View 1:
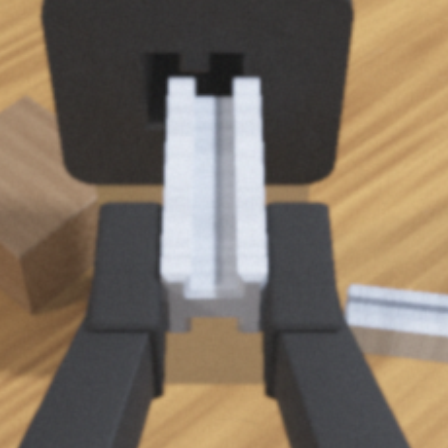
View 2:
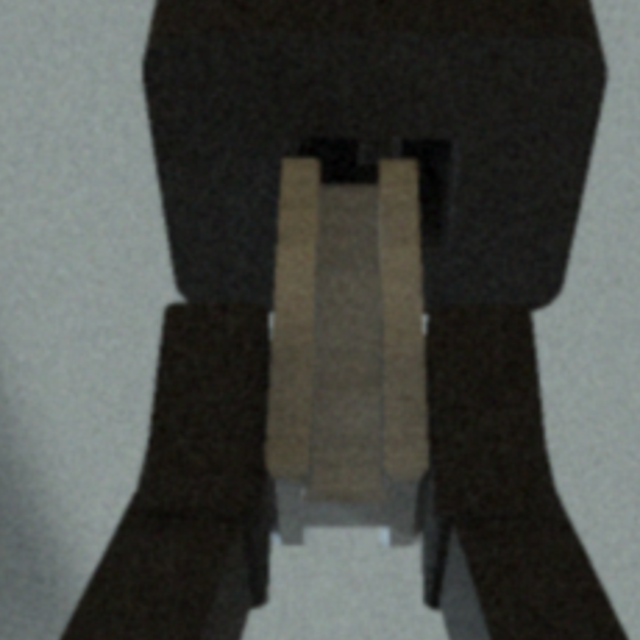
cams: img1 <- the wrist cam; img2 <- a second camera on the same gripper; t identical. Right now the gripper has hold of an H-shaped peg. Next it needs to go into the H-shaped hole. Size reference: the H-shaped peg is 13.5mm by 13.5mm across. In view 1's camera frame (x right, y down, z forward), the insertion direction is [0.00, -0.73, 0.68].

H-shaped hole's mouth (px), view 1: x=194, y=92
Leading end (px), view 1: x=214, y=107
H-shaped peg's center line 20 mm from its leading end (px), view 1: x=214, y=205
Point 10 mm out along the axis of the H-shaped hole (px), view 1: x=194, y=138
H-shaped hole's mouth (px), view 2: x=377, y=195
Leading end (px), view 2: x=349, y=200
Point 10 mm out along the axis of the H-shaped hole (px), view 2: x=378, y=264
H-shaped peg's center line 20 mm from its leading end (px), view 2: x=347, y=351
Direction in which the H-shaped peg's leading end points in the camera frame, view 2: [0.01, -0.81, 0.59]
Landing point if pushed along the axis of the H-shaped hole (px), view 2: x=349, y=186
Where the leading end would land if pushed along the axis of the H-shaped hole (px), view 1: x=214, y=98
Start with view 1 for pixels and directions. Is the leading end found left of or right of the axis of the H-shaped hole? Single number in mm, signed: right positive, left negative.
3.1
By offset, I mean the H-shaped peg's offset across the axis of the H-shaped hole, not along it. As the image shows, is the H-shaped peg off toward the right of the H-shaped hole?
Yes
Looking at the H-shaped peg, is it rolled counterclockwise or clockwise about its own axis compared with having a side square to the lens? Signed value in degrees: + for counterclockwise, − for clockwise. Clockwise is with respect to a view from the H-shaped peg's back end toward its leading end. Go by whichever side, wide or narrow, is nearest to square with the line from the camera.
0
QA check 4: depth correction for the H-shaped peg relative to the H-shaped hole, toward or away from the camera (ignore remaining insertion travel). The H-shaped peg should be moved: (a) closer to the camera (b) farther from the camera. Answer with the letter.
a
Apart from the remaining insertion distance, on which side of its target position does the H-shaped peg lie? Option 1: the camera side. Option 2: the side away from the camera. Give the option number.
2
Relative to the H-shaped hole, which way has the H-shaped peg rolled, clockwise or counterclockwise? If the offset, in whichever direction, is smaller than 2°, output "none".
none
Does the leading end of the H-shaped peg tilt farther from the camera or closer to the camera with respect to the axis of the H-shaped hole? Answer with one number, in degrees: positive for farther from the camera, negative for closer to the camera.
0
